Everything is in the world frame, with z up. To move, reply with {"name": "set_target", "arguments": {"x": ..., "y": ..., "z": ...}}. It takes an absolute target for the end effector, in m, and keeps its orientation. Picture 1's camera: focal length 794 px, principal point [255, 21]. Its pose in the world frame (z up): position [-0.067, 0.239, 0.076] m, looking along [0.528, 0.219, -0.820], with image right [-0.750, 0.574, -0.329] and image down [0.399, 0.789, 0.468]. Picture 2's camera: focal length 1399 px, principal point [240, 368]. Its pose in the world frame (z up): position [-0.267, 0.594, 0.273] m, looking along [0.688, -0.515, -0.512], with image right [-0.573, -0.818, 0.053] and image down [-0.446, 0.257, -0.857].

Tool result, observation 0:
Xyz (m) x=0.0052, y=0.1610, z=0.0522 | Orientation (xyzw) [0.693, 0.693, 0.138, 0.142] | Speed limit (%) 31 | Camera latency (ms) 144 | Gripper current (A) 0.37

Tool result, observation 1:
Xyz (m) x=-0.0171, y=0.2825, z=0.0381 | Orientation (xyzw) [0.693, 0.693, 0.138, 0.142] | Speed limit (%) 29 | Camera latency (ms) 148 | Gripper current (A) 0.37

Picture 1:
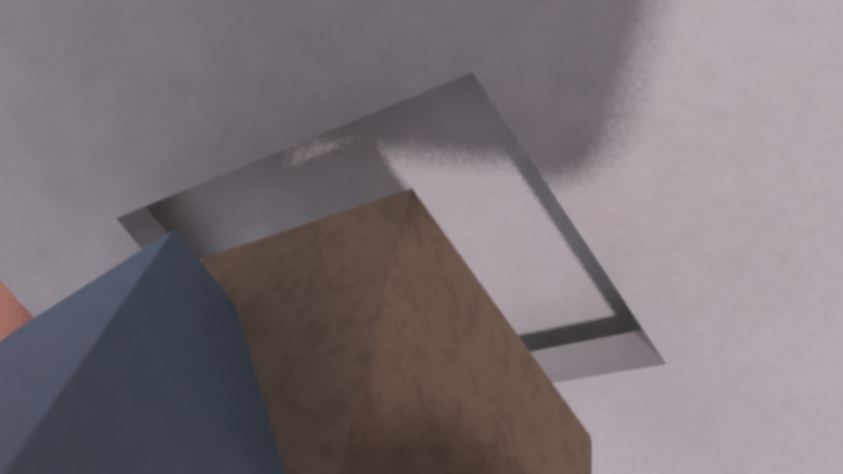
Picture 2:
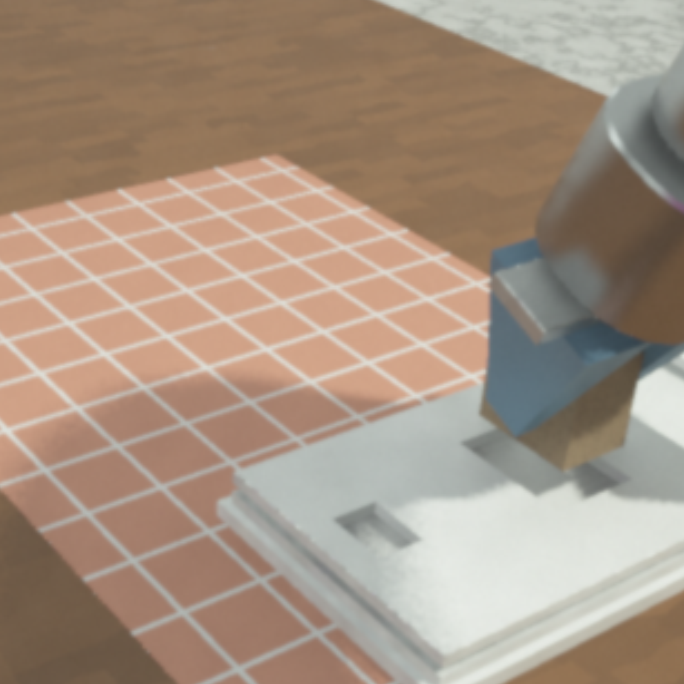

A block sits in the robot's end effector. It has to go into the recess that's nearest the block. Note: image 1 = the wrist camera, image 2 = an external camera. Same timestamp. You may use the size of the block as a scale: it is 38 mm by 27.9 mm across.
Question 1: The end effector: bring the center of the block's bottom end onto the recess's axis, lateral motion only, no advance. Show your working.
Now at x=-0.0171, y=0.2825, z=0.0381
Move by x=-0.0015, y=0.0016, z=0.0000
x: -0.0171 - 0.0015 = -0.0186
y: 0.2825 + 0.0016 = 0.2841
z: 0.0381 + 0.0000 = 0.0381
=> {"name": "set_target", "arguments": {"x": -0.0186, "y": 0.2841, "z": 0.0381}}
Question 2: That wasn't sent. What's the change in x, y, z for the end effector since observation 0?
x=-0.0223, y=0.1215, z=-0.0141
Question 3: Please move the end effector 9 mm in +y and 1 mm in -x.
{"name": "set_target", "arguments": {"x": -0.0181, "y": 0.2915, "z": 0.0381}}
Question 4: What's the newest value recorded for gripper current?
0.37 A
